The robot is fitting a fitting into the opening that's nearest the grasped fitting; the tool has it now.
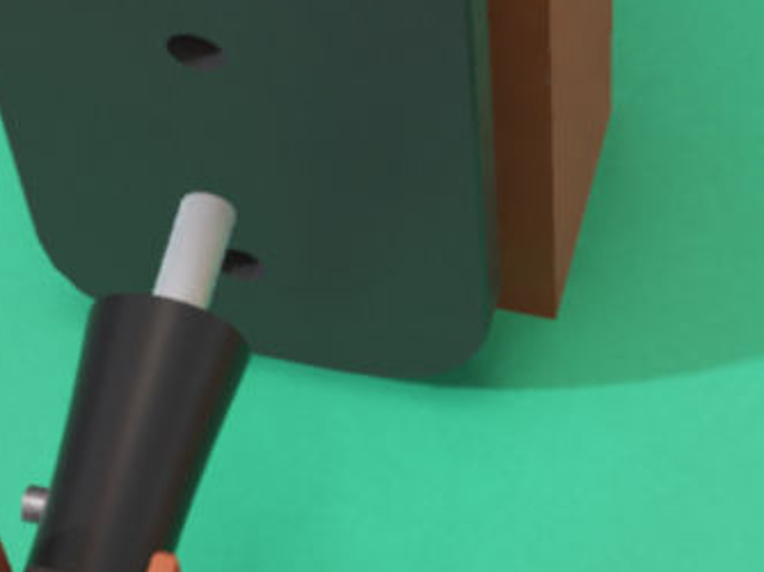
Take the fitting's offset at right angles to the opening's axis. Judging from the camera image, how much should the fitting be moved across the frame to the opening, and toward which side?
4 mm toward the left
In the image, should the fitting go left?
Yes
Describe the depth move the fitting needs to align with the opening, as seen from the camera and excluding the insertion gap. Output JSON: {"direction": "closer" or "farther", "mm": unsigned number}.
{"direction": "closer", "mm": 1}
